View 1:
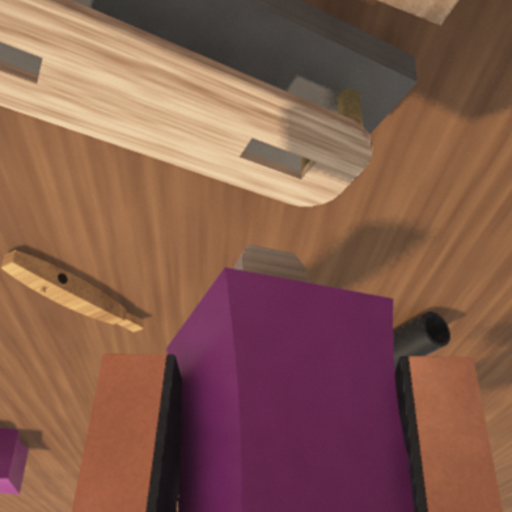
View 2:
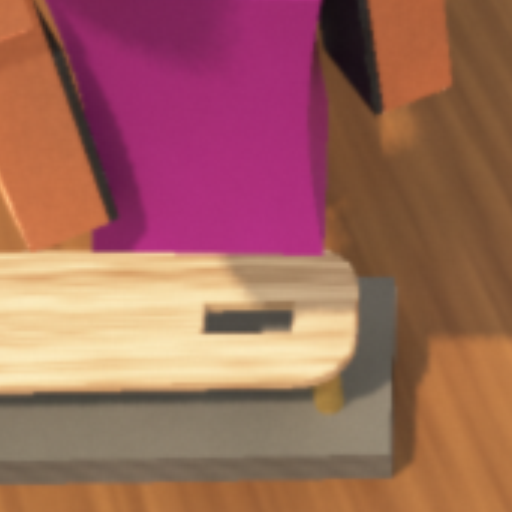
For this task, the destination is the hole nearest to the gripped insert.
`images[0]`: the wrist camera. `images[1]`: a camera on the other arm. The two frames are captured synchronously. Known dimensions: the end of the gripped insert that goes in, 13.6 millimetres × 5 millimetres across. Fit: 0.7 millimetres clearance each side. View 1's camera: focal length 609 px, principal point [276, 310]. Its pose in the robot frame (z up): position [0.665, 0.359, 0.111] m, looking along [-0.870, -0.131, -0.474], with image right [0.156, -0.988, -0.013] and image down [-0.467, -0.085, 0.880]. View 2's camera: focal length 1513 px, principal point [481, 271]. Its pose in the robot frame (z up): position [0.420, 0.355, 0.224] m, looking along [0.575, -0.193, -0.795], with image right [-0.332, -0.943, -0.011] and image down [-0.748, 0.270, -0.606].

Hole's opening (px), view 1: [277, 159]
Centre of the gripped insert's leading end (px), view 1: [268, 253]
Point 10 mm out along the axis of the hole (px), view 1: [277, 197]
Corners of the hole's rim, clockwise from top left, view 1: [252, 137], [316, 162], [301, 179], [238, 157]
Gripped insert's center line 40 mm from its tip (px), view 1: [286, 458]
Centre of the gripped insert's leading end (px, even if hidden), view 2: [222, 244]
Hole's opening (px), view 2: [247, 317]
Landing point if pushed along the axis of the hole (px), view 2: [242, 329]
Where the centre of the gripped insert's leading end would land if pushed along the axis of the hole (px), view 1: [270, 165]
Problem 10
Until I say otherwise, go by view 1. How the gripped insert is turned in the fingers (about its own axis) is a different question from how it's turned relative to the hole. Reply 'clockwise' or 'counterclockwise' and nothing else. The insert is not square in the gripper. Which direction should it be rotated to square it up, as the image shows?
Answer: counterclockwise
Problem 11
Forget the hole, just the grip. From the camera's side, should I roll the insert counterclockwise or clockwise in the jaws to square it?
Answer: counterclockwise
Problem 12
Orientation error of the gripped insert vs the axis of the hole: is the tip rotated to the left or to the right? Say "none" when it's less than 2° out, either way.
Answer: Left
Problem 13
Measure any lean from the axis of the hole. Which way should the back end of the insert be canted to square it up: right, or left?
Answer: It should be canted left.
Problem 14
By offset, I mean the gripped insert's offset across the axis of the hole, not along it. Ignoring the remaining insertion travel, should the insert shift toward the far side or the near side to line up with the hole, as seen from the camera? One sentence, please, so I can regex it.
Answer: It should shift toward the near side.
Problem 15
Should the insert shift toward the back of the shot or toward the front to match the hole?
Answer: Toward the front
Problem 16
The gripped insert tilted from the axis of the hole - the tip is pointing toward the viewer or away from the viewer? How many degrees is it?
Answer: 0°
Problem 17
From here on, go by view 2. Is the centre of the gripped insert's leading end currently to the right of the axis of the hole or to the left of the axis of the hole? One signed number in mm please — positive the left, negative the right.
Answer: 1.2
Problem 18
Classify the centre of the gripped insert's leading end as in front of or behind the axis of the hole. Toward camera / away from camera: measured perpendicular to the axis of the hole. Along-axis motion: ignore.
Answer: In front
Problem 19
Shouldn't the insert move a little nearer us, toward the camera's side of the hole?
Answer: No
